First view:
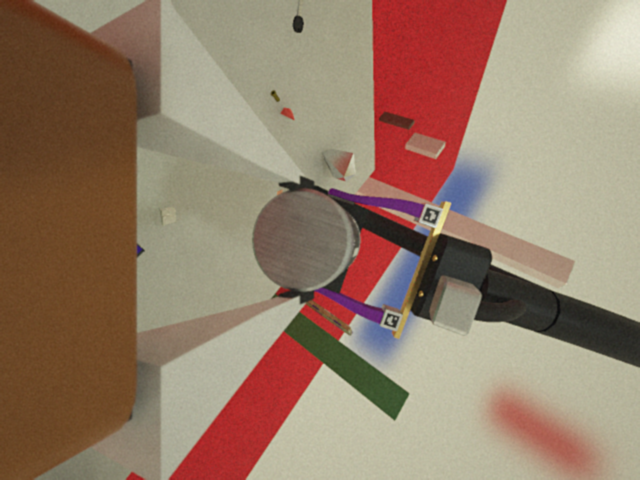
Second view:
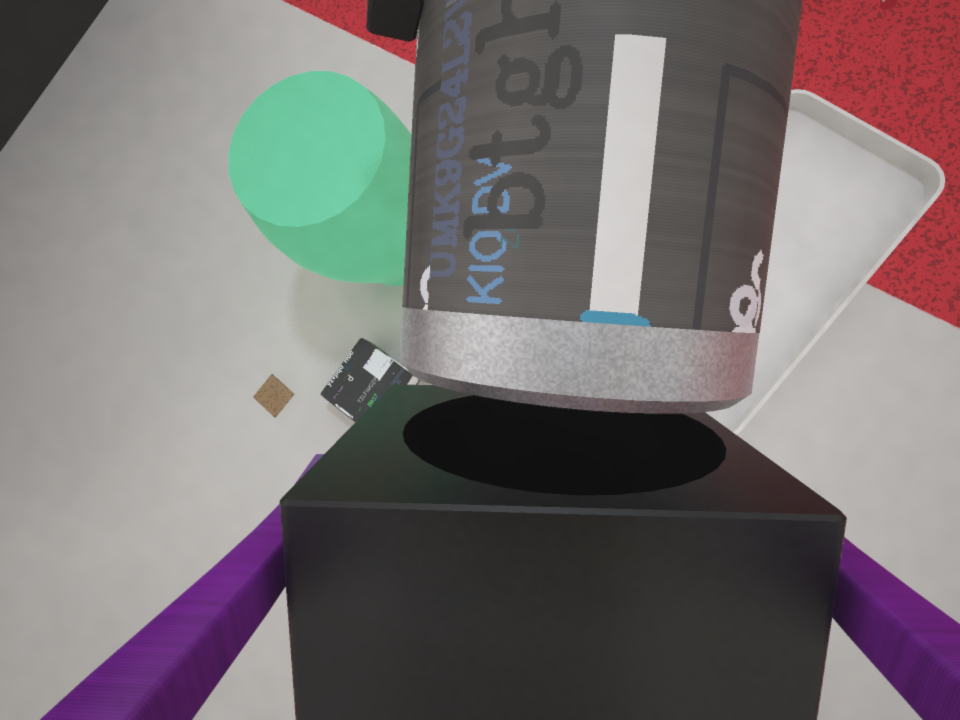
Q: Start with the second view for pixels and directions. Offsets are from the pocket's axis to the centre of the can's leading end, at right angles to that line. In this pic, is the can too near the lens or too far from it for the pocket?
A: Too near

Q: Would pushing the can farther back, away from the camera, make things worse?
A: No

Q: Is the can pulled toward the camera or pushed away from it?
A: pulled

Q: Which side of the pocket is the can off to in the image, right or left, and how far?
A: Right, 1.2 mm

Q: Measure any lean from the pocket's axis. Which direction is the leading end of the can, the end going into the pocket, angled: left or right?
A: left

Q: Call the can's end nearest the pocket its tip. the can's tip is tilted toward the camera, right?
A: yes

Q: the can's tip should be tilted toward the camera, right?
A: no
